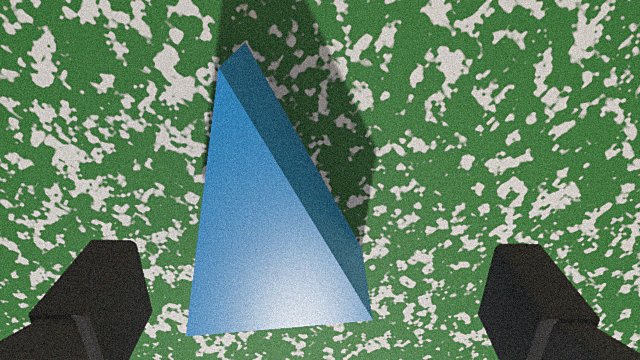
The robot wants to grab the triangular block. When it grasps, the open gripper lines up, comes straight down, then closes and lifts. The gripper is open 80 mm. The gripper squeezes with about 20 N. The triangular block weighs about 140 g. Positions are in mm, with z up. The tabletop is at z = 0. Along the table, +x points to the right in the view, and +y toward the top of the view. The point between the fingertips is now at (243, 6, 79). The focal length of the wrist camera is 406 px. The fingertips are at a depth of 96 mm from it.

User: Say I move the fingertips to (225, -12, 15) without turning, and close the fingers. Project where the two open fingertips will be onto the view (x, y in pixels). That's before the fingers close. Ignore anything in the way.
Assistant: (172, 206) and (373, 208)

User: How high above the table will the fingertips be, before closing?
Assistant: 15 mm

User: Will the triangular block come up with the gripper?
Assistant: Yes

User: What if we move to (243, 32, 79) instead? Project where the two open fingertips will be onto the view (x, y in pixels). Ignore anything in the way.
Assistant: (122, 182) and (507, 186)

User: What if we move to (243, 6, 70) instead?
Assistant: (160, 253) and (471, 256)

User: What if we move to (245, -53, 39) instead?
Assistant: (220, 328) and (425, 330)

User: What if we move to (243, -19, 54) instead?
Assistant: (191, 285) and (441, 288)

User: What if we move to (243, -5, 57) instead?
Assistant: (182, 256) and (450, 258)
